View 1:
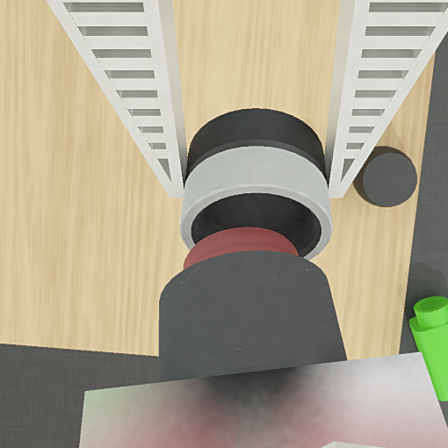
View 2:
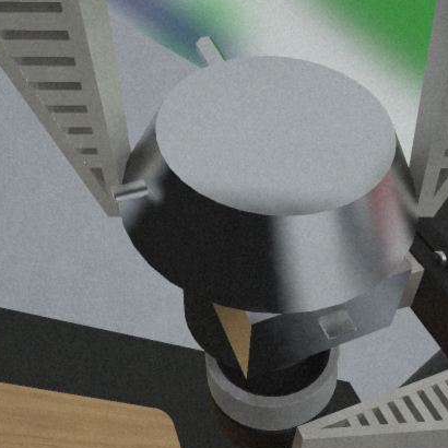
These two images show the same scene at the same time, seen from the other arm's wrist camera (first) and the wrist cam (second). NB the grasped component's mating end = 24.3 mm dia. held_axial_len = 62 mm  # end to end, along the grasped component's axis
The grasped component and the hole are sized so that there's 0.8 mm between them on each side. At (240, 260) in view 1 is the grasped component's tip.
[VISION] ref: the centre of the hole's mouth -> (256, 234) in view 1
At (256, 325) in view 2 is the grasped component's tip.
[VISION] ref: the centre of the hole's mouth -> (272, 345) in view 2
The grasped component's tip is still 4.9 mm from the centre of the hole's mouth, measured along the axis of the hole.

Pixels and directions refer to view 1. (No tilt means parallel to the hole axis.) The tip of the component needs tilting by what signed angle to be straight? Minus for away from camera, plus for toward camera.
+1.6°
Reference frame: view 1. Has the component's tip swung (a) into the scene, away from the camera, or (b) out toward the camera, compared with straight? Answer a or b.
a
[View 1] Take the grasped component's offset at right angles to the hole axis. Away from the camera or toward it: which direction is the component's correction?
Toward the camera.
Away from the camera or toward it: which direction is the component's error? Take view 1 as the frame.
Away from the camera.
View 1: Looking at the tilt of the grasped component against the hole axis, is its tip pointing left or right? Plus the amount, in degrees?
6.5° left
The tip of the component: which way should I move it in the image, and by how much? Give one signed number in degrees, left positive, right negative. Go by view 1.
-6.5°
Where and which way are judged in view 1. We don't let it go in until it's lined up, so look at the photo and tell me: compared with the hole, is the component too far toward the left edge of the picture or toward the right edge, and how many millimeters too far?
Toward the left edge, 3 mm
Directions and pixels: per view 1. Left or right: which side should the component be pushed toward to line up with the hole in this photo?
right
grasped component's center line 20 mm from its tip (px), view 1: (251, 350)
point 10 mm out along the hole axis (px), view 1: (256, 275)
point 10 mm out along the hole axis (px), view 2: (272, 319)
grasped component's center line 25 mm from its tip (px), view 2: (263, 261)
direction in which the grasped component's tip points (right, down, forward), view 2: [-0.09, 0.68, 0.73]
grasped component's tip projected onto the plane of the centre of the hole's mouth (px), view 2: (257, 338)
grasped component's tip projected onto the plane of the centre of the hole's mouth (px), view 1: (241, 241)
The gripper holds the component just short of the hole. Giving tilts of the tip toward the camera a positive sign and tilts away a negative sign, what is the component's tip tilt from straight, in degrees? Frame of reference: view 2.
-5.4°
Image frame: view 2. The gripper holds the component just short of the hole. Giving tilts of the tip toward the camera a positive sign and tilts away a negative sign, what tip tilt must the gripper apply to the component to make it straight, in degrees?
+5.4°
